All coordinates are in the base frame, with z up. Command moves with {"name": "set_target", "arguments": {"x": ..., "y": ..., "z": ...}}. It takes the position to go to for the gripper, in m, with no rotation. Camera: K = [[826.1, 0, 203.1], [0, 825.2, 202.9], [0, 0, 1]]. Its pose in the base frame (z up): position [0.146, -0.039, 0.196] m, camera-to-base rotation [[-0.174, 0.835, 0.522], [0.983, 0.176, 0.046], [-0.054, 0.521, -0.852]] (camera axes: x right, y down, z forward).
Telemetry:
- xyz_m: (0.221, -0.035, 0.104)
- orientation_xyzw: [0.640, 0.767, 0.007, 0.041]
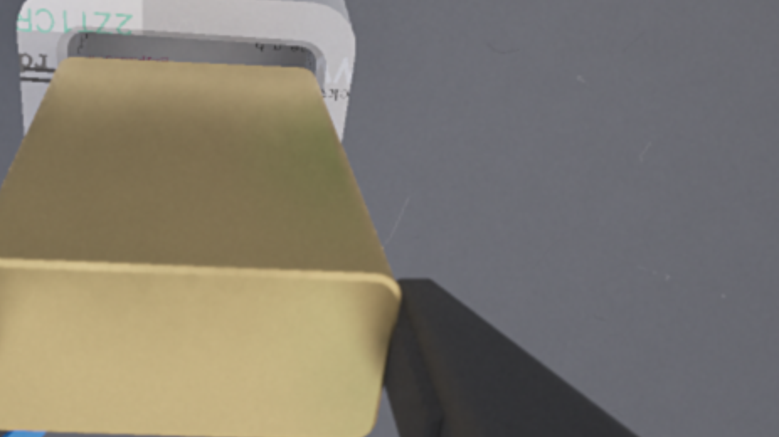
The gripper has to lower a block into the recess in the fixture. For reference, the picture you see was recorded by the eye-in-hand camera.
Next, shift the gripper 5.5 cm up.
{"name": "set_target", "arguments": {"x": 0.221, "y": -0.035, "z": 0.159}}
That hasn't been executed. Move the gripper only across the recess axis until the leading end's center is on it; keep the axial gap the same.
{"name": "set_target", "arguments": {"x": 0.221, "y": -0.035, "z": 0.104}}
